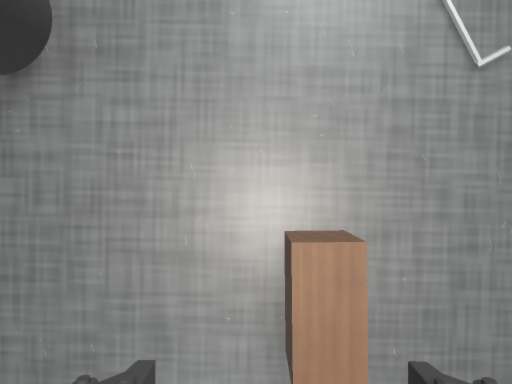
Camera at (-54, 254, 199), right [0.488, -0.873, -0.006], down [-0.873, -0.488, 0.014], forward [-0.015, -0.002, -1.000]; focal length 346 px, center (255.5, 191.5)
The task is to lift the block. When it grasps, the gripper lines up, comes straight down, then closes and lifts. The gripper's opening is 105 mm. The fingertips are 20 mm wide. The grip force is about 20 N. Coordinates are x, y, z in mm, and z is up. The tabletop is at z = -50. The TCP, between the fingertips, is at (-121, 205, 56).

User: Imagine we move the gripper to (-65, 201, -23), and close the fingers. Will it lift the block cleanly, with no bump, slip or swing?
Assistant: Yes.

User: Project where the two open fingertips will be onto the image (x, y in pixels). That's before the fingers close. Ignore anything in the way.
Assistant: (239, 242) and (403, 242)
